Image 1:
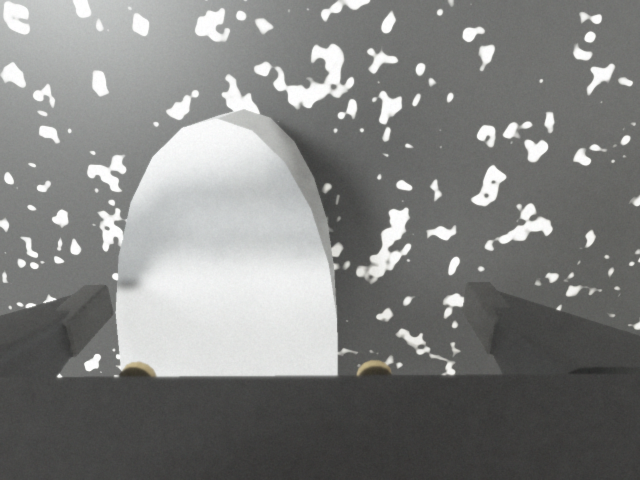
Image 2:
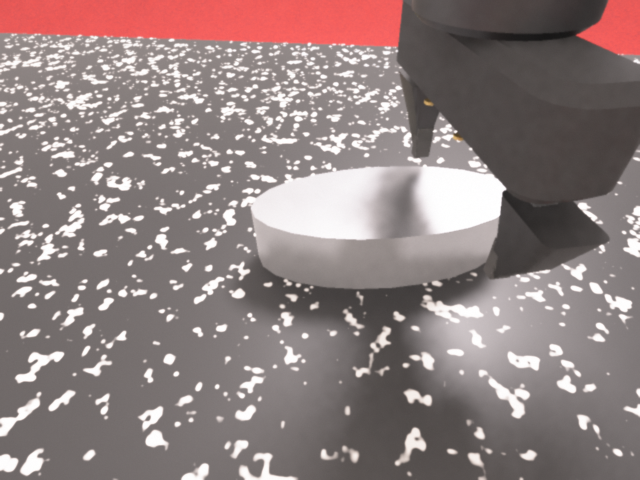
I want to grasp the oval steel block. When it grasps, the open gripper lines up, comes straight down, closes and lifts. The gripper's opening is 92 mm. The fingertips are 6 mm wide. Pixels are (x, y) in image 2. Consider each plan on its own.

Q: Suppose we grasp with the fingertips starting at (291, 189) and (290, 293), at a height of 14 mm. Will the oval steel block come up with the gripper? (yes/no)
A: no

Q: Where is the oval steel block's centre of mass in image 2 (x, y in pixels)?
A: (382, 224)

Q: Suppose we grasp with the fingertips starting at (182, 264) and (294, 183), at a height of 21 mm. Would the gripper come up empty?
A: Yes
